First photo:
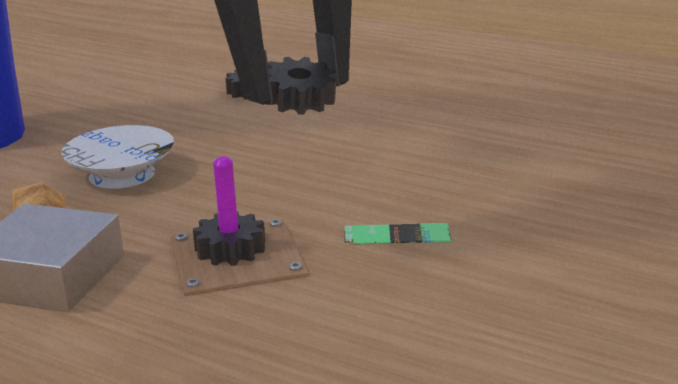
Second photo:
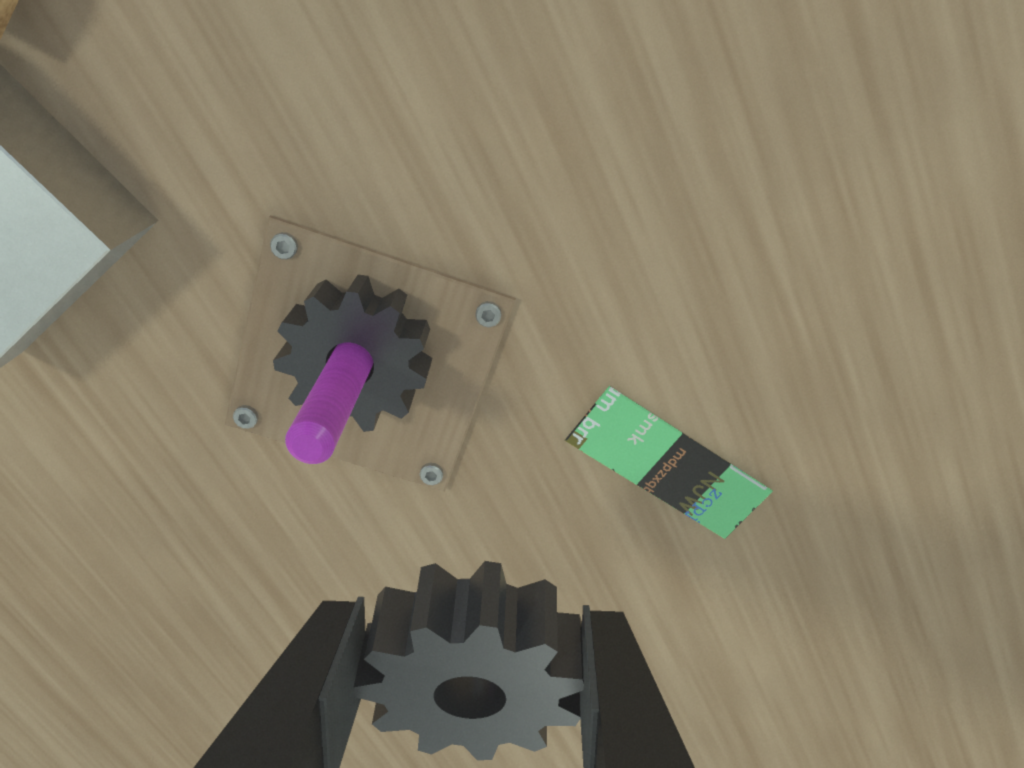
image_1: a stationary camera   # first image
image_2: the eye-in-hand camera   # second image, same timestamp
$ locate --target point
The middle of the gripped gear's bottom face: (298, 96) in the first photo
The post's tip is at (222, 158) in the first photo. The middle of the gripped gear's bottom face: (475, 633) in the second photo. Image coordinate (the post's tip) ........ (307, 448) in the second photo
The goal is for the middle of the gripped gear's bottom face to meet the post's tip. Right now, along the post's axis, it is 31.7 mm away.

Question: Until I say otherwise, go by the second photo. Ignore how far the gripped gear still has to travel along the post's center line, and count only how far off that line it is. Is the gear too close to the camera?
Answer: No.
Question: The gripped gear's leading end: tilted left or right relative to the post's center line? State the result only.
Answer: left
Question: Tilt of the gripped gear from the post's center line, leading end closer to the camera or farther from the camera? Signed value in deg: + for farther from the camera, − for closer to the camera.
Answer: -9
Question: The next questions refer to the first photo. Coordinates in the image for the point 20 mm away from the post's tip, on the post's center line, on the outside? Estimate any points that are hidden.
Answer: (219, 123)
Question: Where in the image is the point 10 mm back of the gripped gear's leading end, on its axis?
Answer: (299, 78)
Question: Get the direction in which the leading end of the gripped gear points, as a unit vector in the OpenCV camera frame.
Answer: [-0.06, 0.83, 0.56]
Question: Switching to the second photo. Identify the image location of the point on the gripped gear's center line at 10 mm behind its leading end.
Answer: (471, 682)
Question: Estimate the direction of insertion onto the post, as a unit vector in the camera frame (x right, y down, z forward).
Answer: [0.03, -0.44, 0.90]
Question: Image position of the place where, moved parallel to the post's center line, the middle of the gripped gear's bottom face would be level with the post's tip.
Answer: (486, 527)
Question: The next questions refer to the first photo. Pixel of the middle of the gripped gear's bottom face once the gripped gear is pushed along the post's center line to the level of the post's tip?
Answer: (301, 152)
